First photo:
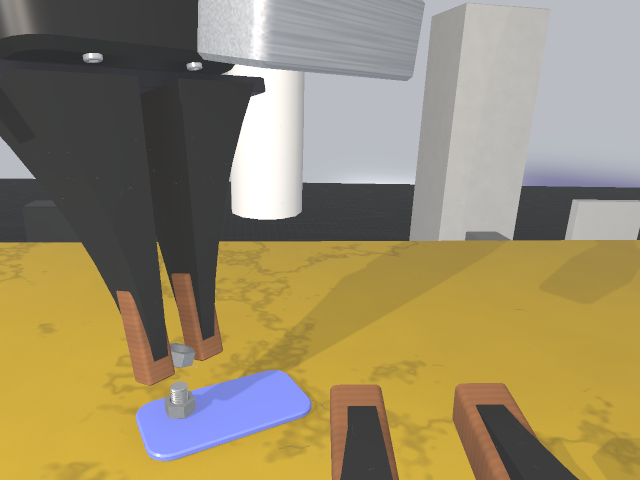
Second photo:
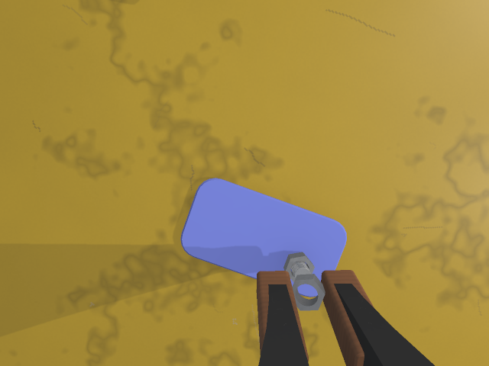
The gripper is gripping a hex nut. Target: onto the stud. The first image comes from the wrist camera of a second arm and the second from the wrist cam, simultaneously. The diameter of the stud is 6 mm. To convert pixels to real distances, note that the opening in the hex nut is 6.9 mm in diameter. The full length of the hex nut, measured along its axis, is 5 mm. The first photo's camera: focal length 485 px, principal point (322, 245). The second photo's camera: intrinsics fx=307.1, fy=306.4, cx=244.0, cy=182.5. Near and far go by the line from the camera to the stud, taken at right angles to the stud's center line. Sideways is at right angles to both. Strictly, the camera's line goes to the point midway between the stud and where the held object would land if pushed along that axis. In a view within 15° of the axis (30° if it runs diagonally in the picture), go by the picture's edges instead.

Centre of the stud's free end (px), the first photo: (179, 385)
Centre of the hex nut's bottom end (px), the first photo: (176, 362)
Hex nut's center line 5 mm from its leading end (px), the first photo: (179, 348)
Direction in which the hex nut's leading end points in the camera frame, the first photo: [-0.25, 0.96, 0.08]
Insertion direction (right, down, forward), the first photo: [-0.04, 0.95, 0.30]
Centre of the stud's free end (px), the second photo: (302, 275)
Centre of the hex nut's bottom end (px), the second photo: (308, 288)
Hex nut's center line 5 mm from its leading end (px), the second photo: (306, 295)
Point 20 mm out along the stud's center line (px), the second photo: (316, 302)
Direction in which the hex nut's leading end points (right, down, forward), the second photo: [0.30, -0.06, 0.95]
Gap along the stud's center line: 9.3 mm
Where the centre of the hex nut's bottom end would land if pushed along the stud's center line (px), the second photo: (302, 277)
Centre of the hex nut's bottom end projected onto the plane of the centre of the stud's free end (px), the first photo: (177, 384)
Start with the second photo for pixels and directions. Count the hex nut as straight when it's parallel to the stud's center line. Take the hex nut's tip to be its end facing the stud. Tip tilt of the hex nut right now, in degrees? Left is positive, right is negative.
-15°
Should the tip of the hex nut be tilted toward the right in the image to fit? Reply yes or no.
no
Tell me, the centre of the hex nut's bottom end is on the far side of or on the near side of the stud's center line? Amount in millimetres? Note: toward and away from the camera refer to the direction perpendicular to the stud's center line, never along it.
0.6 mm to the far side
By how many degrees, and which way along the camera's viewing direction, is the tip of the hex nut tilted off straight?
9° away from the camera
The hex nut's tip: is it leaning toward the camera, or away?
away
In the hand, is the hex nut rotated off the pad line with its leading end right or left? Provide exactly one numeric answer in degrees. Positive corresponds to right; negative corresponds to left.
17
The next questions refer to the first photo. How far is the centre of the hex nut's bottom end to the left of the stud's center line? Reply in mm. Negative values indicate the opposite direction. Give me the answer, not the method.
0.3
